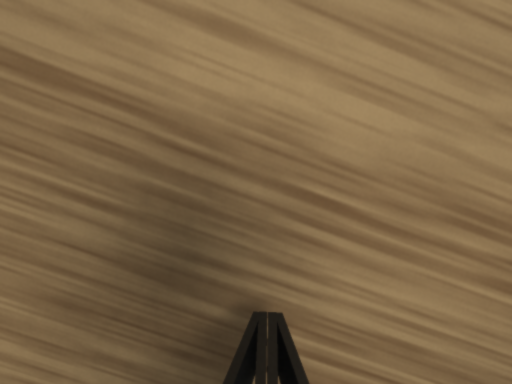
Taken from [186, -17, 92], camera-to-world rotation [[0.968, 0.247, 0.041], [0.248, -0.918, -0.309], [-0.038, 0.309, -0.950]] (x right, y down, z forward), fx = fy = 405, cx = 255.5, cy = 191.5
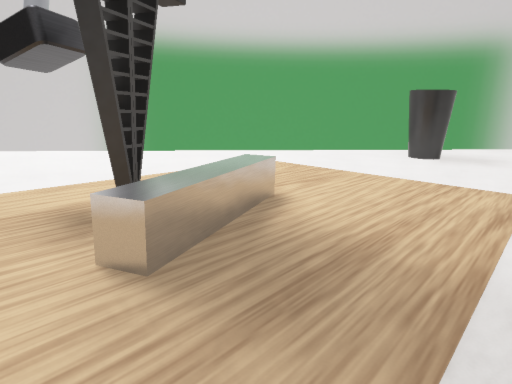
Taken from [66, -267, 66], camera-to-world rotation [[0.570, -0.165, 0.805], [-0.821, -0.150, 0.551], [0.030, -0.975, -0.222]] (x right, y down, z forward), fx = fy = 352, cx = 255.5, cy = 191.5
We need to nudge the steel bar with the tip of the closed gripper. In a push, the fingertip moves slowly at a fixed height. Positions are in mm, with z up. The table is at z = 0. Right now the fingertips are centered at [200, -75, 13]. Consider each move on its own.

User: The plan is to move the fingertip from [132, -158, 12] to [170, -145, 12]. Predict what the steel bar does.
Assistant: It slides along with almost no turn.

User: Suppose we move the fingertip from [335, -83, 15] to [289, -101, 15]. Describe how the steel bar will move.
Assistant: It slides along with almost no turn.

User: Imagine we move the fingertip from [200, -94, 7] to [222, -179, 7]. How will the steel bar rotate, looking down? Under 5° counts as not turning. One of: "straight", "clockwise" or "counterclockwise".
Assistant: counterclockwise

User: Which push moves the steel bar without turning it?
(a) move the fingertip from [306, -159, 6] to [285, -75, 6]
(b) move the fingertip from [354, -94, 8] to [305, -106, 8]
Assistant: (b)

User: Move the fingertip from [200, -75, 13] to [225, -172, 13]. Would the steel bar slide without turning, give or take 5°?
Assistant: No.

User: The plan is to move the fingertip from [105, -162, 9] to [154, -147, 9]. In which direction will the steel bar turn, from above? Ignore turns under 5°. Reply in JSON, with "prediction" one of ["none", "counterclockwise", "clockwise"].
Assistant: {"prediction": "none"}
